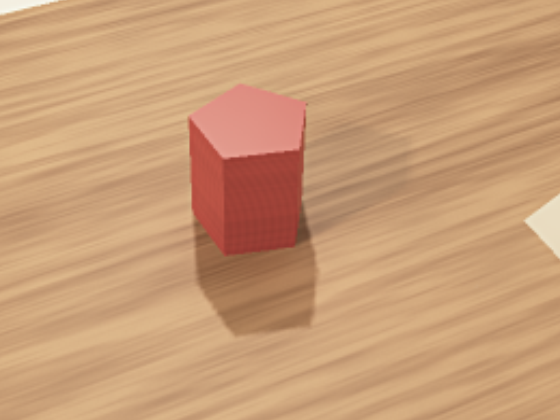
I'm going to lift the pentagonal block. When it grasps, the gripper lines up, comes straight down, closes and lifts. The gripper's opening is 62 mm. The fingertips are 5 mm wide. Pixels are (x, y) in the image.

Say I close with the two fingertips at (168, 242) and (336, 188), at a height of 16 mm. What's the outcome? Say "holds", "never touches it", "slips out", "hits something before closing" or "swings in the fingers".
holds
